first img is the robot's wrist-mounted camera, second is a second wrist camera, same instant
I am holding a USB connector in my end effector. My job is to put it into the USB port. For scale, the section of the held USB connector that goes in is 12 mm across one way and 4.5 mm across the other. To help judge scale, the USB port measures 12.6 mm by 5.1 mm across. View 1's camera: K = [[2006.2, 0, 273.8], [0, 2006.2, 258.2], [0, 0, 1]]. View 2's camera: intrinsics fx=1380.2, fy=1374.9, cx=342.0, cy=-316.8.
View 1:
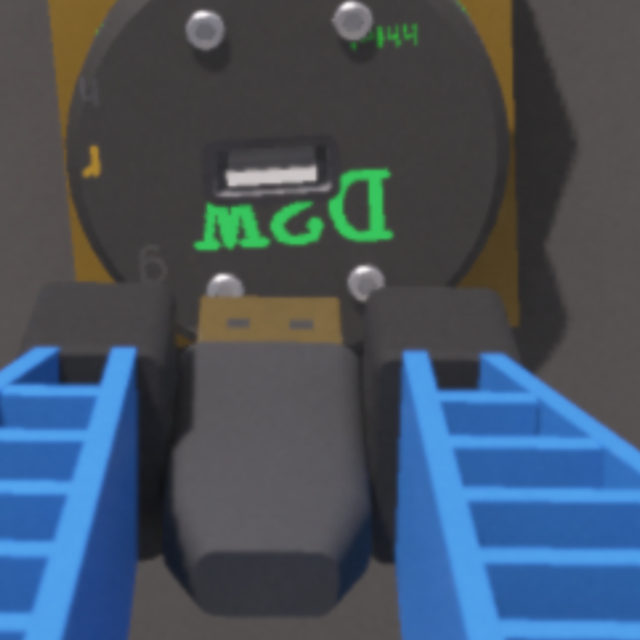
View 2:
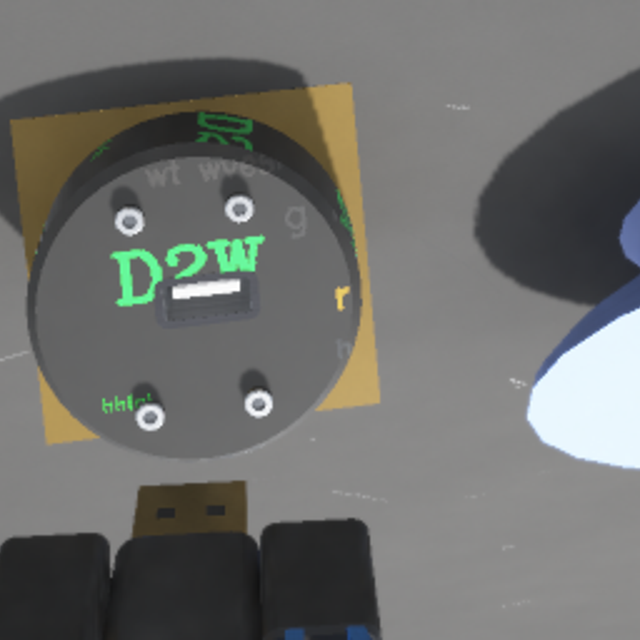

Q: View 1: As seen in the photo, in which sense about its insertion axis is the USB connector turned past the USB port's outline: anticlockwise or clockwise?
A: clockwise
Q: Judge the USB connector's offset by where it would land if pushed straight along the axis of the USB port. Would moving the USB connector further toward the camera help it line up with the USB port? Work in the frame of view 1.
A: Yes
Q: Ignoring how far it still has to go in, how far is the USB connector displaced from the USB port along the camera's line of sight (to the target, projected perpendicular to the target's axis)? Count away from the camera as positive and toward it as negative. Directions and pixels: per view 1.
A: +0.7 mm
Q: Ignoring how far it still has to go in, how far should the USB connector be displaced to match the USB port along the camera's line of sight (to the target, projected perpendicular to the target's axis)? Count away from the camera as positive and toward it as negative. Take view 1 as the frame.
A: -0.7 mm
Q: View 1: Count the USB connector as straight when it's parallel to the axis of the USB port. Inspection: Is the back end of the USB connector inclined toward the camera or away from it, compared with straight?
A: The back end is inclined 5.3° away from the camera.
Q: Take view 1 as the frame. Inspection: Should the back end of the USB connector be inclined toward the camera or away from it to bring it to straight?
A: The back end should be inclined 5.3° toward the camera.
